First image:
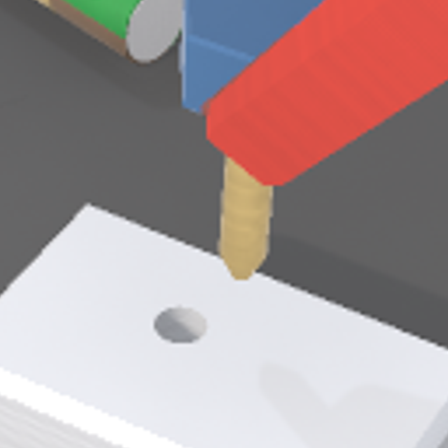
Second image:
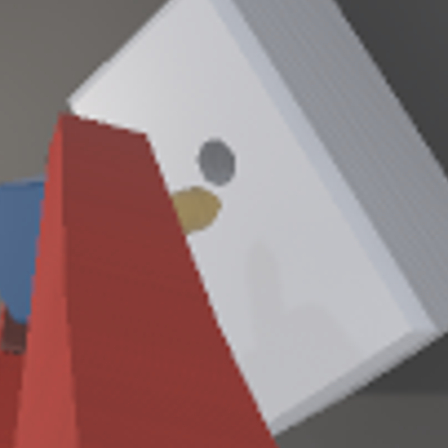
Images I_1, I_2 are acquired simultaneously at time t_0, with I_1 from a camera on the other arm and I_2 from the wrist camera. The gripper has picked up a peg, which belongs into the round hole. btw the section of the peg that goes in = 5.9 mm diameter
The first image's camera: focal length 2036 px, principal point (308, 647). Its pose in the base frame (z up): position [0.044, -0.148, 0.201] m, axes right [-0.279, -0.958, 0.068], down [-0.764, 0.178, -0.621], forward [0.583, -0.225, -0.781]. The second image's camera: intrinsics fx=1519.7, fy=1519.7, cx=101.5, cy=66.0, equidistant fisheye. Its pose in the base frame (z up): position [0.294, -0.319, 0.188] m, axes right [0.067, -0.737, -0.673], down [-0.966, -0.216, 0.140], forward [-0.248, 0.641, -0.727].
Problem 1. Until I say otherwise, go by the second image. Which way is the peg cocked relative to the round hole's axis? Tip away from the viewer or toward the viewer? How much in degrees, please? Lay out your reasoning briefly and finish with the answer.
If it were straight, the peg would be seen about 41° from end-on
It's seen about 37° from end-on
Its rear end leans 41 - 37 = 4° toward the viewer, so its tip points away from the viewer
=> Away, 4 degrees
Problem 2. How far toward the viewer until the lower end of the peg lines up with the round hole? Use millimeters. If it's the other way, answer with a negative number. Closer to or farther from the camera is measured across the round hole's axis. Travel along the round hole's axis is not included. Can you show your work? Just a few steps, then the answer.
The second image: tip at (213, 203), round hole at (216, 162)
The first image: tip at (241, 274), round hole at (181, 325)
Let g be the gap along the axis, d the offset away from the second image's camera, and s the offset downward in the second image
s ≈ 5.2 mm
In the second image it looks 2.0 mm out along the axis: 0.64 g + 0.76 d - 0.01 s = 2.0
In the first image it looks 6.4 mm out along the axis: 0.74 g - 0.47 d - 0.49 s = 6.4
Solving: g = 9.0 mm, d = -4.9 mm
=> -4.9
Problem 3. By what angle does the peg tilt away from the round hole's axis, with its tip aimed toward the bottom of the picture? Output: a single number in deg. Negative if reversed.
+1
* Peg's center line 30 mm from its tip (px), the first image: (258, 59)
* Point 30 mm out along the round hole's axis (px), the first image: (186, 130)
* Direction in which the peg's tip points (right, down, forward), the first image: [-0.09, 0.66, 0.74]
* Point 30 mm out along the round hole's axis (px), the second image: (69, 206)
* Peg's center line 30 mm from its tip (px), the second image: (66, 246)
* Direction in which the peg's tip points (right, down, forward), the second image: [0.64, -0.10, 0.76]
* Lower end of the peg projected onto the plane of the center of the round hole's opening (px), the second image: (254, 190)
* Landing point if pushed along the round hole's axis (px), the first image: (238, 328)
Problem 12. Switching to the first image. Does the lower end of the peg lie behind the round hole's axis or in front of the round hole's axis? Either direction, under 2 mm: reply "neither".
neither
